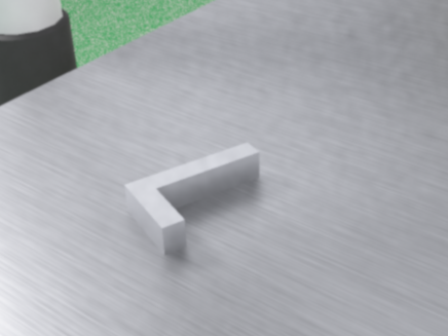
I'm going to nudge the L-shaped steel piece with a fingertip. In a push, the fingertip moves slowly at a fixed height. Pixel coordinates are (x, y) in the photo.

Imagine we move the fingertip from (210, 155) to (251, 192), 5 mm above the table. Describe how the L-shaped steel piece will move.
It slides, and turns clockwise by about 35° (seen from above).
